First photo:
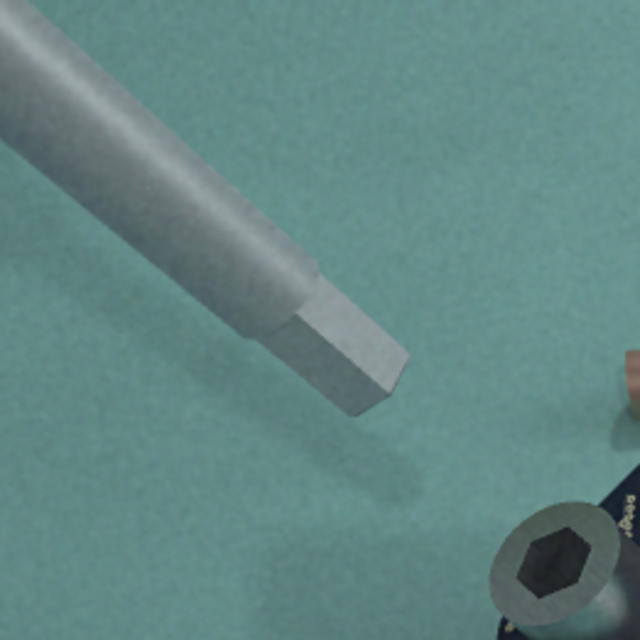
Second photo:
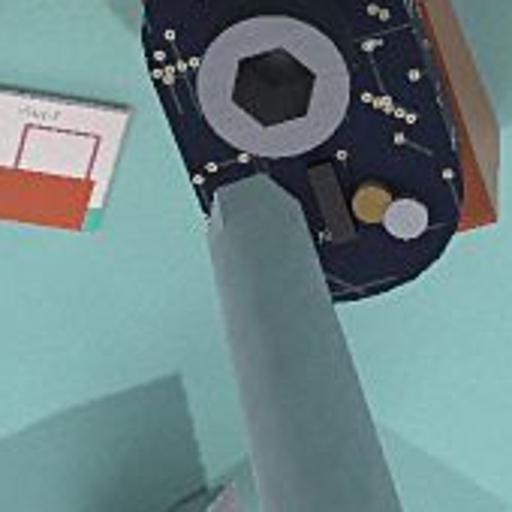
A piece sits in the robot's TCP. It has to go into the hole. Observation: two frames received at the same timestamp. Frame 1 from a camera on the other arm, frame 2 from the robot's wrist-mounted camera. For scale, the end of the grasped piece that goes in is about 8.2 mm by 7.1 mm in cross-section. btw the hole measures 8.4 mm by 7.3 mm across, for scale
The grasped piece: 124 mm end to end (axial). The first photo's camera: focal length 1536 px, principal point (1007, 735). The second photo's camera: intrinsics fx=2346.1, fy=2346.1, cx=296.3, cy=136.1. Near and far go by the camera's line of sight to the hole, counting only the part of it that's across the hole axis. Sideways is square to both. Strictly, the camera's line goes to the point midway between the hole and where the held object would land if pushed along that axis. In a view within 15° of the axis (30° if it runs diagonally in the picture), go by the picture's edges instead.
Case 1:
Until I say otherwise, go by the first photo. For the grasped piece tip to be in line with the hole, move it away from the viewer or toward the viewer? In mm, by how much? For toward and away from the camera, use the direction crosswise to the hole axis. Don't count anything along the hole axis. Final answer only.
0 mm
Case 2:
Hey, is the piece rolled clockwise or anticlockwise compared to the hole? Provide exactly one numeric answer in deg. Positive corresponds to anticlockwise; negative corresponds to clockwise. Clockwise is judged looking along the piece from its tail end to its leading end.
0
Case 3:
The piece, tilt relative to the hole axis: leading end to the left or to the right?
right
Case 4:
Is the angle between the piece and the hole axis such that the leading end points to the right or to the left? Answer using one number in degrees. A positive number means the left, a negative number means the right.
-5
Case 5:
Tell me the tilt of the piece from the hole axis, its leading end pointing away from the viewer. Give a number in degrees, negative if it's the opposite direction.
-11
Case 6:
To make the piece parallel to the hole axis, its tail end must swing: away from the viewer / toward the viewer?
toward
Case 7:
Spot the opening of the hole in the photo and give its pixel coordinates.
(553, 562)
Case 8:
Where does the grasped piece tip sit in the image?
(376, 382)
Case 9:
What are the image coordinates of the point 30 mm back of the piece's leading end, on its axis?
(41, 95)
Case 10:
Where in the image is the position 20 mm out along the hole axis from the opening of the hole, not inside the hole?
(433, 440)
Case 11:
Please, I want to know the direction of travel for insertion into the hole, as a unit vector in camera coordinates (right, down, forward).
[0.27, 0.43, 0.86]
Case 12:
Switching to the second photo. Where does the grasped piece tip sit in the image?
(252, 217)
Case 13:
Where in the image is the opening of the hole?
(273, 87)
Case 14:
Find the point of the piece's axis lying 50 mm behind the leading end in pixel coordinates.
(319, 468)
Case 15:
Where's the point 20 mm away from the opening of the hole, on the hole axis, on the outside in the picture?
(258, 176)
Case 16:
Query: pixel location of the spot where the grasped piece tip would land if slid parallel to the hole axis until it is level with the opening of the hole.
(273, 88)
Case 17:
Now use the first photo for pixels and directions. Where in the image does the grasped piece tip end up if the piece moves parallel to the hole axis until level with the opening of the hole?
(554, 561)
